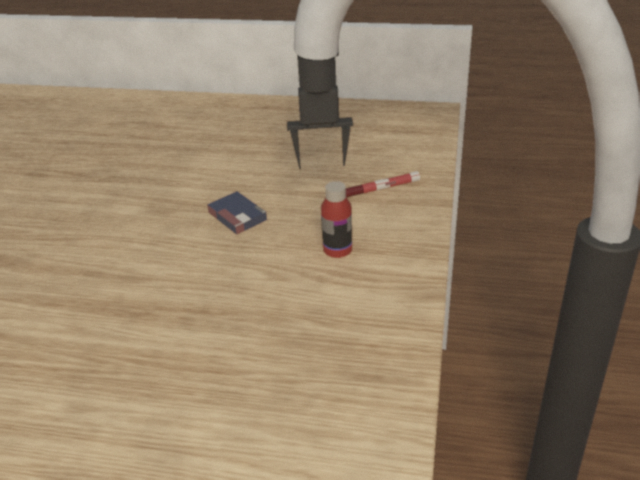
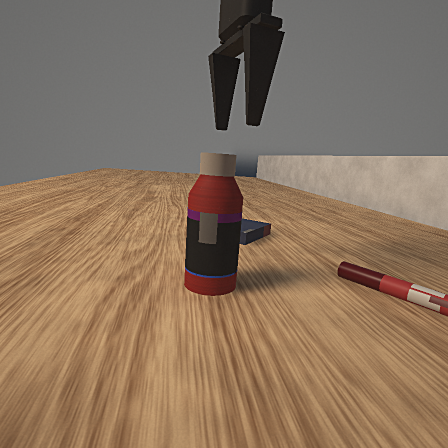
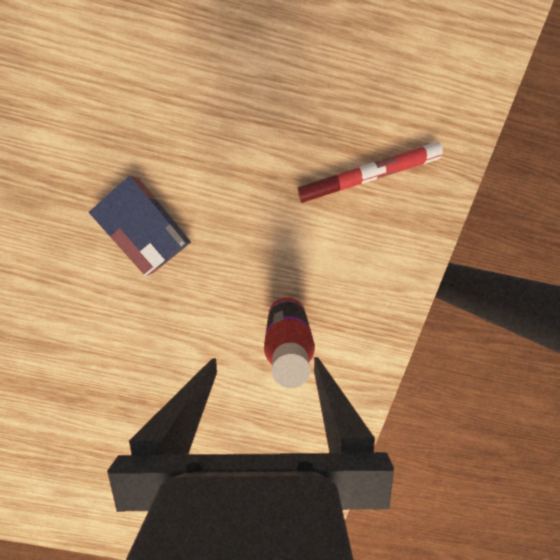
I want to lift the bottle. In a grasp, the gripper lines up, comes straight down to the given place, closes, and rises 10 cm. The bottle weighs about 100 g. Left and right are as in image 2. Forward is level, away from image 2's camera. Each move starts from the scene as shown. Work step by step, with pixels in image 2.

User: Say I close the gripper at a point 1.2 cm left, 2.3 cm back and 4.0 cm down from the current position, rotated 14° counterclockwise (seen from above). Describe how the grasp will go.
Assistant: Open fingertips: (197, 173) and (241, 180)
Their height above the table: 9.1 cm
Way in: clear.
The fingers overlap it by 1.8 cm from their tips.
Width at the pads: 2.7 cm
Once gripped, the pads press on it head-on.
Weight: about 100 g
Center of mass: (213, 230), 0.0 cm horizontally from the middle of where it's gripped
The pads can hold that.
Answer: It's held firmly, and lifts cleanly.

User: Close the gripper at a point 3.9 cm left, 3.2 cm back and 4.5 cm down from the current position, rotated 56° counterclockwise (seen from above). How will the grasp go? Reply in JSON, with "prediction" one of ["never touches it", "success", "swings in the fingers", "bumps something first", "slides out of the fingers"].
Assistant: Open fingertips: (146, 177) and (219, 184)
Their height above the table: 8.7 cm
Way in: a finger hits the bottle at (223, 153).
Answer: {"prediction": "bumps something first"}
